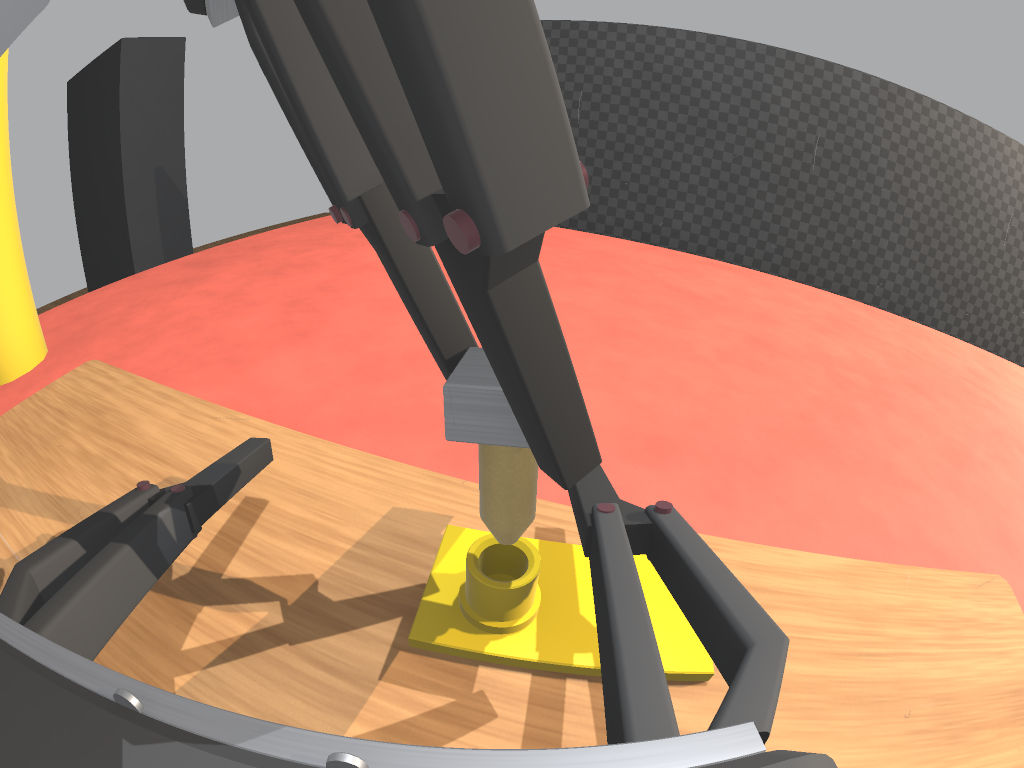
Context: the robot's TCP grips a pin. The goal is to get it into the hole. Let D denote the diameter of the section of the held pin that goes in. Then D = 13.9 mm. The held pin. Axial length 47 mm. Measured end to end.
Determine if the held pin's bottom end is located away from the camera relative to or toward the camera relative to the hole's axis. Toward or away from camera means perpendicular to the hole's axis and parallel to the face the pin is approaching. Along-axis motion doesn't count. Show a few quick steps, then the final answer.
Bottom at (507, 537), hole at (503, 558)
Gap along the axis ≈ 12.7 mm
Pushed straight in, it lands at (503, 568)
Its miss has a component of 9.3 px toward the camera
Scale that way ≈ 2.71 px/mm
Offset = 9.3 / 2.71 = 3.4 mm
Answer: Toward

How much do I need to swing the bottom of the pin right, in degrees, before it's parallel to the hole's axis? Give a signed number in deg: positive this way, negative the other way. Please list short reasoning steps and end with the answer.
Bottom at (507, 537)
30 mm back along its center line: (509, 437)
If it were straight, that would be at (516, 445)
The difference has a component of 8.6 px left
At about 4.5 px/mm, that's 8.6 / 4.5 = 1.9 mm
Its tail end leans asin(1.9 / 30) = 4° that way, so its bottom points right
Answer: -4

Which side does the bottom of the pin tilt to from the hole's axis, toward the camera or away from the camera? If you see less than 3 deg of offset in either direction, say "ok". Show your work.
If it were straight, the pin would be seen about 42° from end-on
It's seen about 48° from end-on
Its tail end leans 48 - 42 = 6° away from the camera, so its bottom points toward the camera
Answer: Toward
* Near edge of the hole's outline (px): (501, 578)
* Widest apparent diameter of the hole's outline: 51 px
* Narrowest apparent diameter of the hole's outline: 38 px
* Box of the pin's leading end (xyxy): [496, 530, 517, 545]
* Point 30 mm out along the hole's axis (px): (512, 479)
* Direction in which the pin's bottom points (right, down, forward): [-0.02, 0.91, 0.41]
